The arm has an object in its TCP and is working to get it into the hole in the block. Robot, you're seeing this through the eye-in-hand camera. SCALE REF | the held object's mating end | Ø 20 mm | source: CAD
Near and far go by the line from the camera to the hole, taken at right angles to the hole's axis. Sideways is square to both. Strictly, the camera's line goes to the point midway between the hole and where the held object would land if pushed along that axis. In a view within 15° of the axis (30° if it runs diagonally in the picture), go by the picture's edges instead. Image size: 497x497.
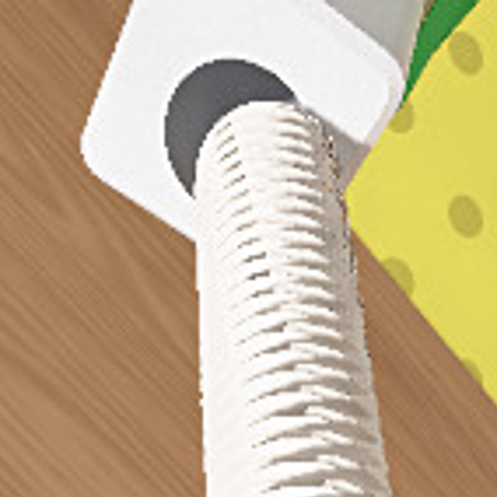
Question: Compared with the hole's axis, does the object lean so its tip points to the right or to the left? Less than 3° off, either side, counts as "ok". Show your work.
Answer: Tip at (267, 177)
50 mm back along its center line: (291, 423)
If it were straight, that would be at (186, 415)
The difference has a component of 100.0 px to the right
At about 9.16 px/mm, that's 100.0 / 9.16 = 10.9 mm
Its tail end leans asin(10.9 / 50) = 13° that way, so its tip points to the left
Final answer: left

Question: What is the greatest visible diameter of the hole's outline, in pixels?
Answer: 170 px

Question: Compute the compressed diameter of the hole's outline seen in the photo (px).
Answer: 145 px

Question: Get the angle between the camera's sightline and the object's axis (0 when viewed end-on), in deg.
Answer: 28°

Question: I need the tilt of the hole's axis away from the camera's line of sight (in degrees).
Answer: 29°

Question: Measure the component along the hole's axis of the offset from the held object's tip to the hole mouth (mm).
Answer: 2.2 mm

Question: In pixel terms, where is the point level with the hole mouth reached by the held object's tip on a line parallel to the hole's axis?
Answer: (270, 168)
